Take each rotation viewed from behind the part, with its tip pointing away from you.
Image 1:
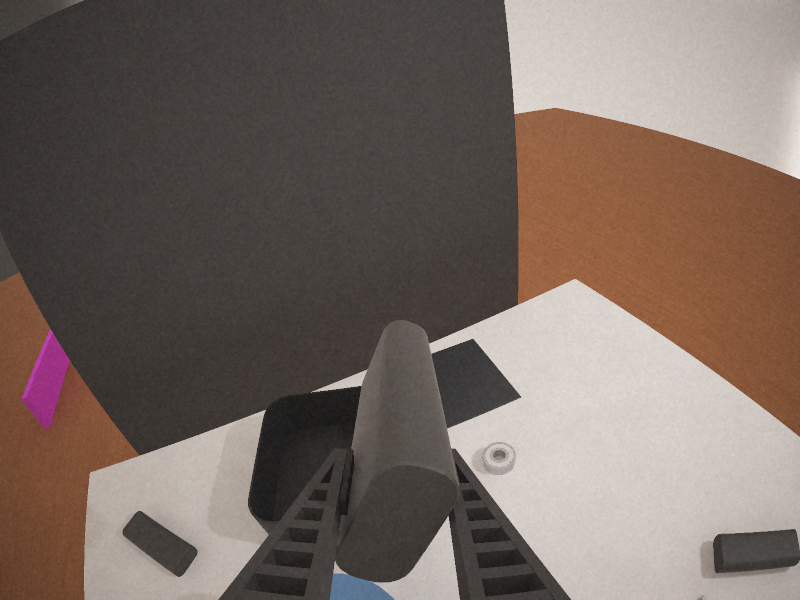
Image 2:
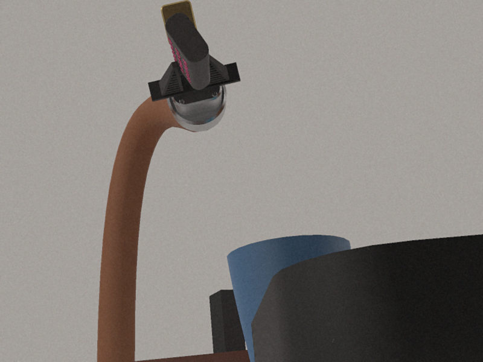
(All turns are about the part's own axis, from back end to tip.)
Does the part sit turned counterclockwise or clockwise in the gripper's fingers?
Clockwise
